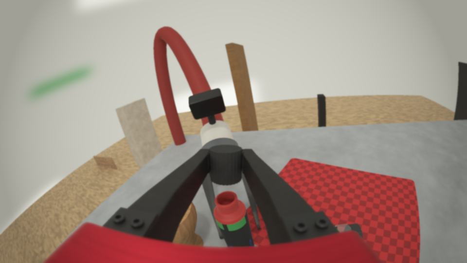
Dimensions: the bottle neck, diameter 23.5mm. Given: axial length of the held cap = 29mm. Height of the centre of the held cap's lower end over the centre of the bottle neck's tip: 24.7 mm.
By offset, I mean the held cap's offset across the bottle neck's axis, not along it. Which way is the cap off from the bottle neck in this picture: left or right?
right
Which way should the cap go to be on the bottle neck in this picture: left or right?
left
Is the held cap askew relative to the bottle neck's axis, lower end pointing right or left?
Left
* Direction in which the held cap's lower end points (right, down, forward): [0.00, 0.98, 0.18]
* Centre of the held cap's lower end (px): (225, 178)
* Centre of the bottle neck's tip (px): (225, 198)
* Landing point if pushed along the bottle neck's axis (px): (231, 197)
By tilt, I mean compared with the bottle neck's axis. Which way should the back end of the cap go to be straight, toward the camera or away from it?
Toward the camera, by 10°.
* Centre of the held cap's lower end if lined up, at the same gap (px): (220, 179)
